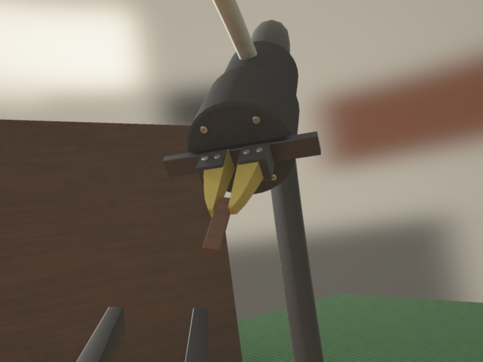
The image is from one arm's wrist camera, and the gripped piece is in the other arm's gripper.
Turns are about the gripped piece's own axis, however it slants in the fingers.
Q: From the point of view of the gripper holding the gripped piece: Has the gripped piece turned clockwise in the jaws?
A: No
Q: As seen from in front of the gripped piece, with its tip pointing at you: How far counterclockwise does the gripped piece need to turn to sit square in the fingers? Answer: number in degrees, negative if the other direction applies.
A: +16
